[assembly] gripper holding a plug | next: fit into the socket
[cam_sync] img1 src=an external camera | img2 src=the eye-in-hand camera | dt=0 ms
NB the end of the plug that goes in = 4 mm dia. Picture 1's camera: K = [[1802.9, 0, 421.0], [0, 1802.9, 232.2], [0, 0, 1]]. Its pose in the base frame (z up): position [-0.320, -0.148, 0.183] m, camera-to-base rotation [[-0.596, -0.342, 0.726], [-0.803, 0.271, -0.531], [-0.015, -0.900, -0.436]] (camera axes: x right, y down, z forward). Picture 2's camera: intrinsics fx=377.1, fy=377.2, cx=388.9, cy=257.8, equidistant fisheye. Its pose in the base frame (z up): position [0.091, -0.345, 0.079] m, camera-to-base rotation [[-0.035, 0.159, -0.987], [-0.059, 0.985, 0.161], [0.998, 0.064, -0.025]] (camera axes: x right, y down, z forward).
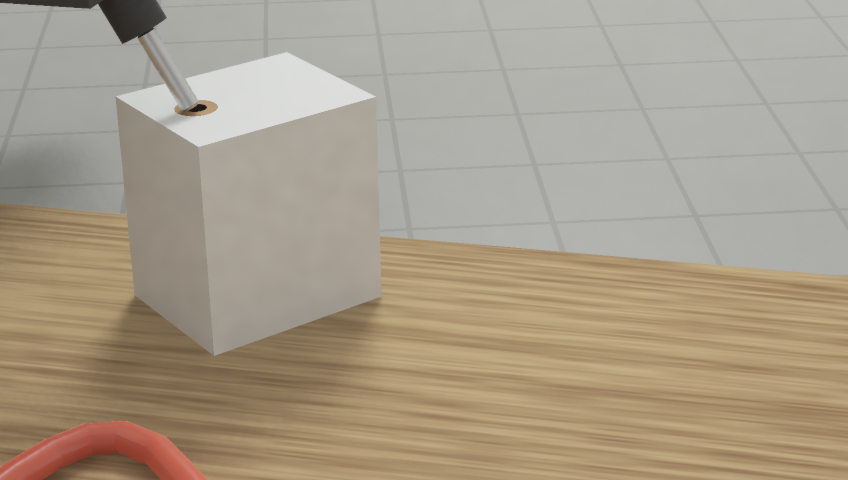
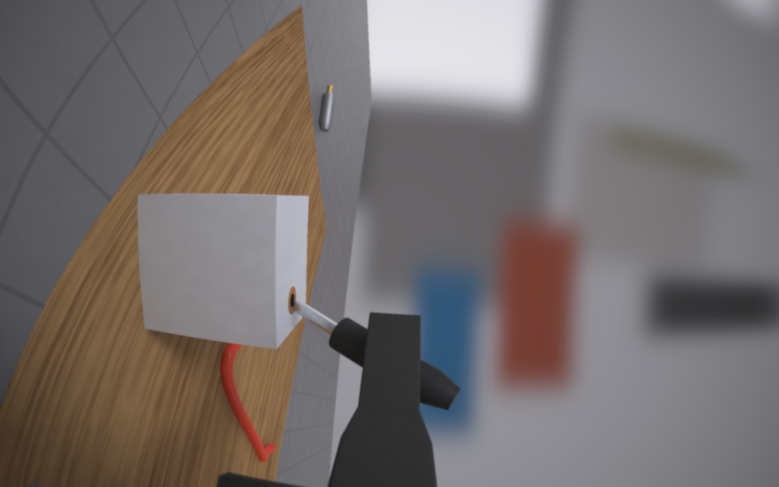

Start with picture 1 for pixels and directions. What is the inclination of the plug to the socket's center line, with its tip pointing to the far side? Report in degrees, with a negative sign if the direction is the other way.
-15
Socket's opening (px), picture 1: [196, 108]
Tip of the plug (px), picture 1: [191, 108]
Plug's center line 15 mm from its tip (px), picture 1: [152, 43]
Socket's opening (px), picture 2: [292, 300]
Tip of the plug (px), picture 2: [295, 304]
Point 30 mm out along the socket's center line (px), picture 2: [388, 307]
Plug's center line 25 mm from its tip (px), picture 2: [359, 344]
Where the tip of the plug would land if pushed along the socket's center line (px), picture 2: [293, 304]
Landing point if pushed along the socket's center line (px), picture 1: [191, 111]
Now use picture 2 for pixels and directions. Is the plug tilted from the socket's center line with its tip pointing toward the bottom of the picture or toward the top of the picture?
Up
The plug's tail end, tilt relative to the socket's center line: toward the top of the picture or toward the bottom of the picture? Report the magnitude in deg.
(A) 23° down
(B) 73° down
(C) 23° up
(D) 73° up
A
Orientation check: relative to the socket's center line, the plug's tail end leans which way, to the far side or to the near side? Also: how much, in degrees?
Near side, 20°
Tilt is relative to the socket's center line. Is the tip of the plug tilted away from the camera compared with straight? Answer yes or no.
yes
